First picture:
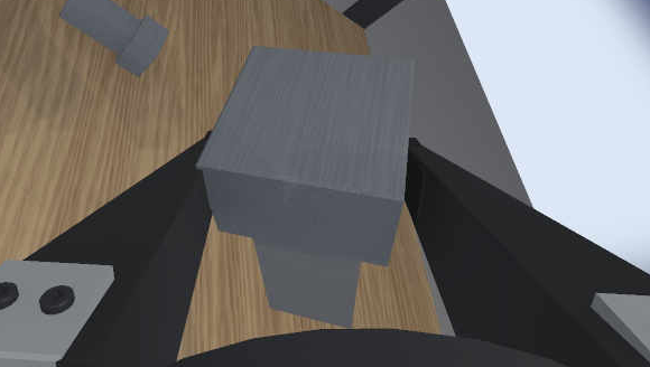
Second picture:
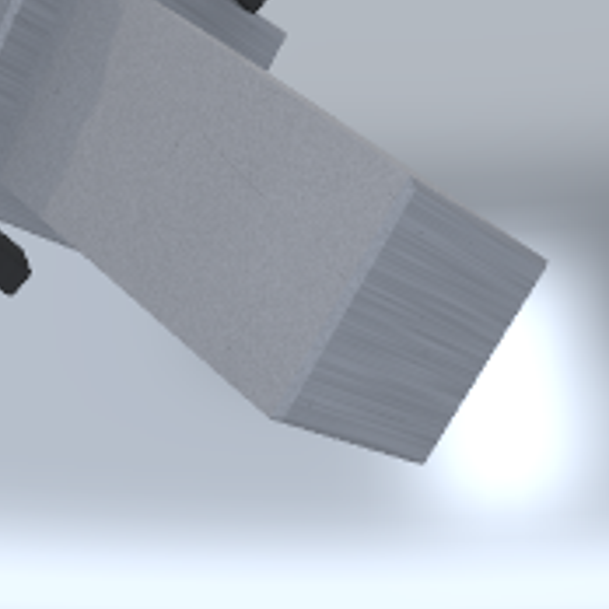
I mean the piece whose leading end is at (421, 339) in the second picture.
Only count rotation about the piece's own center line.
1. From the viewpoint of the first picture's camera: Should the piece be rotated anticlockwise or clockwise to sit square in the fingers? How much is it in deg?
13° anticlockwise
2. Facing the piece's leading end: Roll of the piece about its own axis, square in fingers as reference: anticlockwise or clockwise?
anticlockwise
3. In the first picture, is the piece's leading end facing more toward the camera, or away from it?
away
